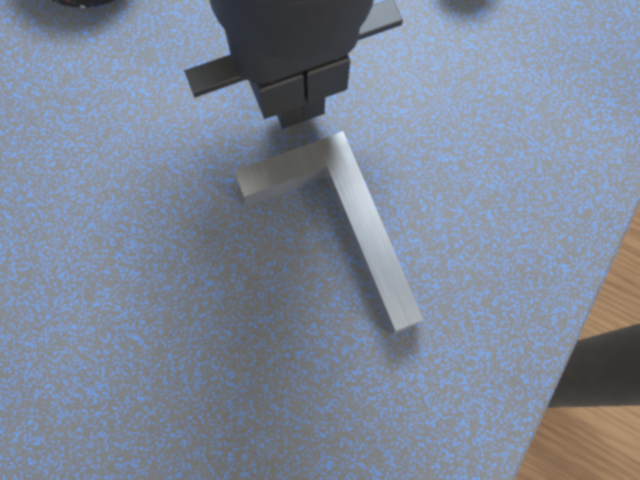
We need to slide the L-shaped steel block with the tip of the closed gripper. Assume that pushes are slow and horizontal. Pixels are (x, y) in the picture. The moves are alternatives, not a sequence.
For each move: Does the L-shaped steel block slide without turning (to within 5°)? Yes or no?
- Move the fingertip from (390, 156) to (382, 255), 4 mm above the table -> No
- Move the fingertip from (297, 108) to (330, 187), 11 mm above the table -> Yes
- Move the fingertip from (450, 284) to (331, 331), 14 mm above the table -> No
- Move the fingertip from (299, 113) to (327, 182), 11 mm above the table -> Yes
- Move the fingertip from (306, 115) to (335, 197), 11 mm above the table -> Yes
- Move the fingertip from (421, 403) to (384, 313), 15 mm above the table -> Yes
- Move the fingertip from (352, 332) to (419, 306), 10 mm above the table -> No
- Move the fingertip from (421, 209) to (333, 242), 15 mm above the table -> No
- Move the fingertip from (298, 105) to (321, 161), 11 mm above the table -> Yes
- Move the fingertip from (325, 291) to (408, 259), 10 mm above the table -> No
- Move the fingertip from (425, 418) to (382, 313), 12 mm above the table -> Yes
